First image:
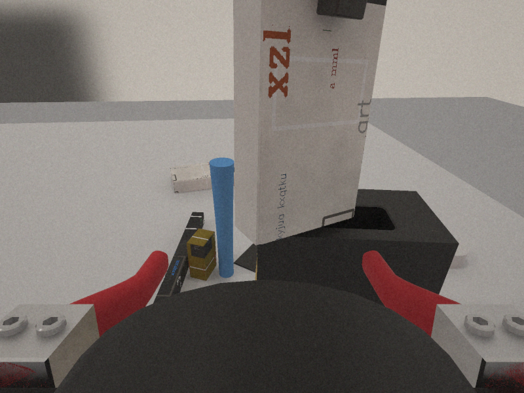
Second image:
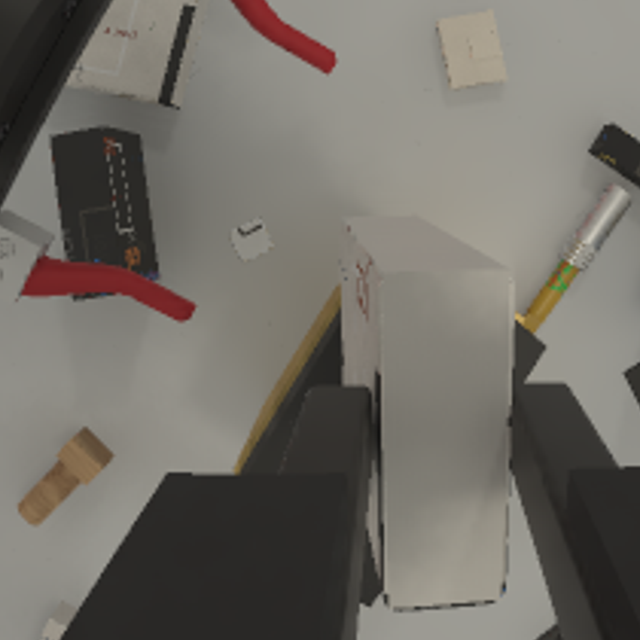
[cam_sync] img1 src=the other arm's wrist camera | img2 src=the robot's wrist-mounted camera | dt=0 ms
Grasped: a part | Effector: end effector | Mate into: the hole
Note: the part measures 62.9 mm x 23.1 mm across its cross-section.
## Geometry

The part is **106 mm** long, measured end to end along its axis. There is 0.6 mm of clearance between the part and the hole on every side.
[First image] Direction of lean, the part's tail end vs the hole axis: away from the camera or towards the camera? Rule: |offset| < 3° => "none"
away

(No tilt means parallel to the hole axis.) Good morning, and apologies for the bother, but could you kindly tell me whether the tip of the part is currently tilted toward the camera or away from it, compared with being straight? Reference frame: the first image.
Toward

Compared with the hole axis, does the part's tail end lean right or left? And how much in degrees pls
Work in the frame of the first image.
1.0° left

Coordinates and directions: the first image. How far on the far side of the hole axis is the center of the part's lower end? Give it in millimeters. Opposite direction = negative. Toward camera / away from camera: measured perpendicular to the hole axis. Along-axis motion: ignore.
-15.2

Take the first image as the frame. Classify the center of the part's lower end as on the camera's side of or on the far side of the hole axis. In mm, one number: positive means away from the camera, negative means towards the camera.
-15.2

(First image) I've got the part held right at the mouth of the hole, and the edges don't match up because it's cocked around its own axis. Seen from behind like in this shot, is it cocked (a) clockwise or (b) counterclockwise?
b

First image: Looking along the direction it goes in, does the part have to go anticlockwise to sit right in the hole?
No
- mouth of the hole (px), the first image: (333, 215)
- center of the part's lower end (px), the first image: (297, 220)
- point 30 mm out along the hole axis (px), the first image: (340, 165)
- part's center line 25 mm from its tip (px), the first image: (301, 175)
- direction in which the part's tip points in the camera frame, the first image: [-0.03, 0.92, 0.39]
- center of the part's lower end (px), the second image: (381, 324)
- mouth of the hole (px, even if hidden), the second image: (377, 403)
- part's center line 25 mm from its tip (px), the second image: (391, 344)
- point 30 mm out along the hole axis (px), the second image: (379, 430)
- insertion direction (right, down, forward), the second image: [-0.04, -0.20, 0.98]
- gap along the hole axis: 2.8 mm
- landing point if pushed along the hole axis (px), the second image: (381, 323)
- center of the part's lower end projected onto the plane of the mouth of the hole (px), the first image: (297, 225)

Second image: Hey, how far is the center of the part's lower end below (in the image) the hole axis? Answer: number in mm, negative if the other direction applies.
-24.0
